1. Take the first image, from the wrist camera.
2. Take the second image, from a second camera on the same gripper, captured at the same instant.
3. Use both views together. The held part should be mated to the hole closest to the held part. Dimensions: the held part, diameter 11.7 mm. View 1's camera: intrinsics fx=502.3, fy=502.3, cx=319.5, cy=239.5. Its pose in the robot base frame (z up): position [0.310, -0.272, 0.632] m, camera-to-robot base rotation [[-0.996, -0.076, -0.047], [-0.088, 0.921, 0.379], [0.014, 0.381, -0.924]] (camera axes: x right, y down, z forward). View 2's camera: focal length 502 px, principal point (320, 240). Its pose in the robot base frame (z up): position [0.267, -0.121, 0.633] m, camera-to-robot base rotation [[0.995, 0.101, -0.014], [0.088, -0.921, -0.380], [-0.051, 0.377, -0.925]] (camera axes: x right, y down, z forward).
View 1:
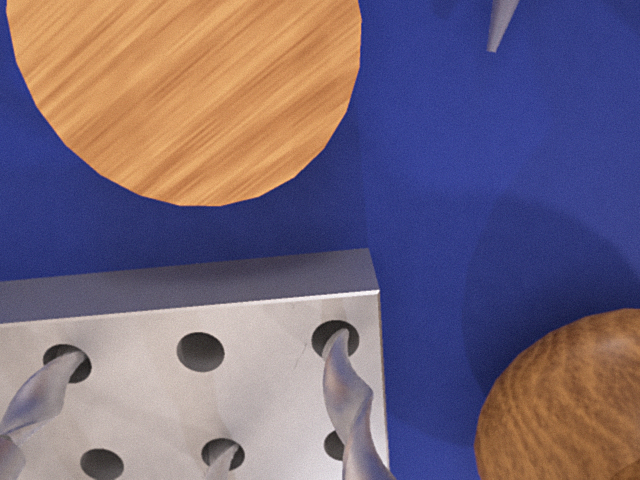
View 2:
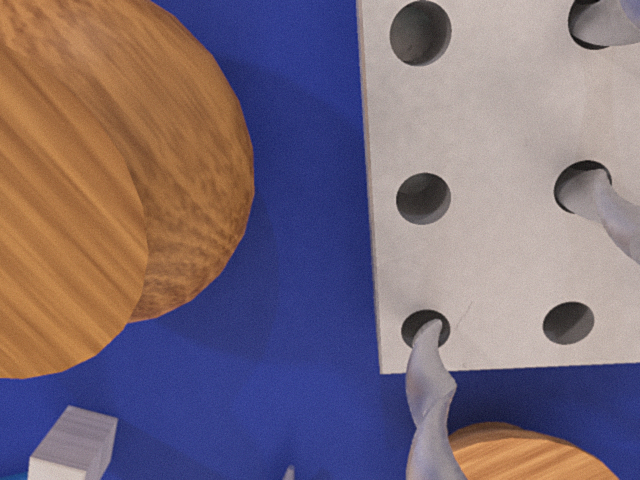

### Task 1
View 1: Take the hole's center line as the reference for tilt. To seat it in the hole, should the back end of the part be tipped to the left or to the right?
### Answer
left
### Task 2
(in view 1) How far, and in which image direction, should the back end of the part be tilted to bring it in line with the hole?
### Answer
6° to the left
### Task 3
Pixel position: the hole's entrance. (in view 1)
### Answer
(335, 340)
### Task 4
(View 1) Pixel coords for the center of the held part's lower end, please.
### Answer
(335, 345)
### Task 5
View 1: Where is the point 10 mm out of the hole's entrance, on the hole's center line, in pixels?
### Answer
(337, 362)
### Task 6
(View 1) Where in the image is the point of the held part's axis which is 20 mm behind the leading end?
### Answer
(347, 392)
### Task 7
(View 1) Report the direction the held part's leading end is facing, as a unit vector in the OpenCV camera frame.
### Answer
[-0.12, -0.37, 0.92]
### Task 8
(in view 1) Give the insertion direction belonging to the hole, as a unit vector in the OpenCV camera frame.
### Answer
[-0.01, -0.38, 0.92]
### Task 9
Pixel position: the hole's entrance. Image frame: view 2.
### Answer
(425, 330)
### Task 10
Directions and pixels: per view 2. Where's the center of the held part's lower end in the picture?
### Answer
(427, 334)
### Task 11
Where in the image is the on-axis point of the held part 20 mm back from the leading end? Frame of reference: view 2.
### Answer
(430, 382)
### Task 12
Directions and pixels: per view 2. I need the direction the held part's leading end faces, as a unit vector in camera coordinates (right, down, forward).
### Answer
[0.15, -0.38, 0.91]
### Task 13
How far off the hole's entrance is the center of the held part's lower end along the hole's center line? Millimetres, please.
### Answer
2.1 mm
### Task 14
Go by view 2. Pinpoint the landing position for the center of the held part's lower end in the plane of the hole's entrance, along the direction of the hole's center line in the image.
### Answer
(426, 330)
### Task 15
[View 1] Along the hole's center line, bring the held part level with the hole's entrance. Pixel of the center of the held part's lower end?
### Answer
(335, 340)
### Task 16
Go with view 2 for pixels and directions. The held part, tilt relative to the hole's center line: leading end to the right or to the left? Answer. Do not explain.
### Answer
Right
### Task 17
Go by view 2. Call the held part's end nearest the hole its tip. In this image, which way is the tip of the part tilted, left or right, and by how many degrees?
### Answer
Right, 6 degrees
